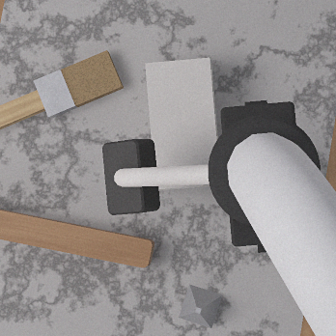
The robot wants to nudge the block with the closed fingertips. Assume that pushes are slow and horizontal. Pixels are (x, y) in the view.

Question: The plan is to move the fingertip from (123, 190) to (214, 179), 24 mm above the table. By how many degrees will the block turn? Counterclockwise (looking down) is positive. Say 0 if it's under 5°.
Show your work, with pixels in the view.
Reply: In the view, it goes mostly right.
The center of mass is at (184, 125).
The push's line passes below the center of mass.
Pushing right, below the center of mass, turns it counterclockwise.
Answer: 41
